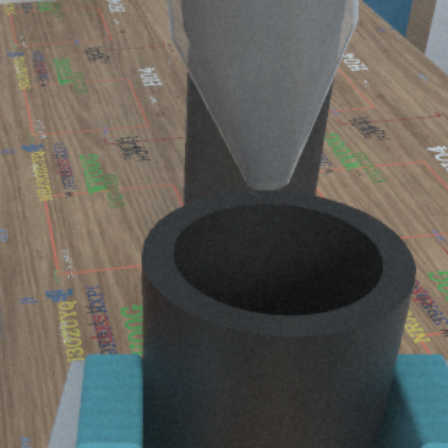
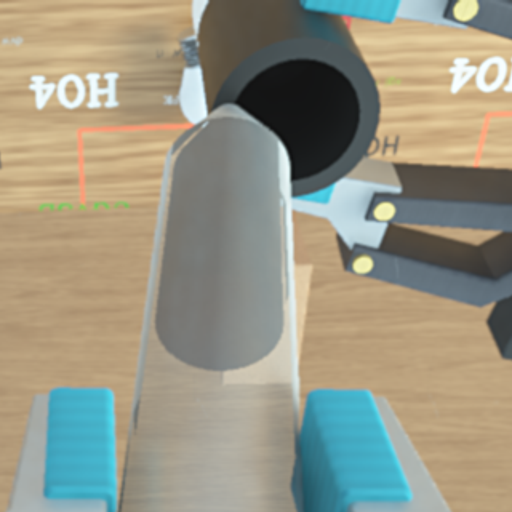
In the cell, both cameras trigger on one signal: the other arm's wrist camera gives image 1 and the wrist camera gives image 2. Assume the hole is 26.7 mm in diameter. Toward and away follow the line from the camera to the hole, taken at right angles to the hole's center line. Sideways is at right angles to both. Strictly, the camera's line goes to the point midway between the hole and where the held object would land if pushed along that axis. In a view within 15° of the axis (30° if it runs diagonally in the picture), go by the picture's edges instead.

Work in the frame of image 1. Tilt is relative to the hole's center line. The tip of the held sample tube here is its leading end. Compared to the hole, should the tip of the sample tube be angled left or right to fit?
Left.
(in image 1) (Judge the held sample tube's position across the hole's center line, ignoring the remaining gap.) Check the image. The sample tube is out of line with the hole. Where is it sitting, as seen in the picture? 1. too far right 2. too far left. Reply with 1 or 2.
2
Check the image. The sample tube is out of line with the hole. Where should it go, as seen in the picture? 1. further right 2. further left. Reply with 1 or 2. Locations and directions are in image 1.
1
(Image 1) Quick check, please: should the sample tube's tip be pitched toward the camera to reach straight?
No
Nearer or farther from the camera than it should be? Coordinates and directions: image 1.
farther
